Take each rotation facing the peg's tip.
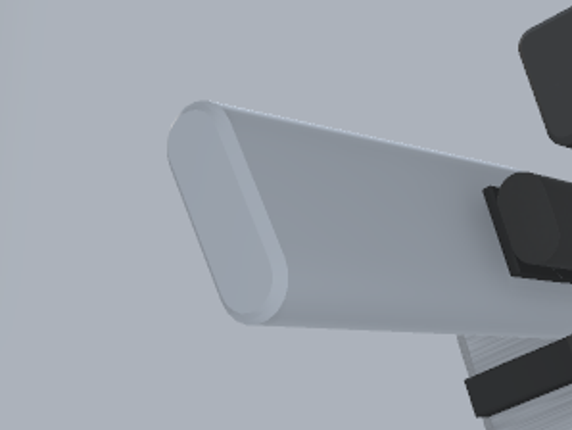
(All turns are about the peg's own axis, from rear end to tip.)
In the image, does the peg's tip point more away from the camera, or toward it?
Toward
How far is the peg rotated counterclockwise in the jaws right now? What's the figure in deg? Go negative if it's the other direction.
7
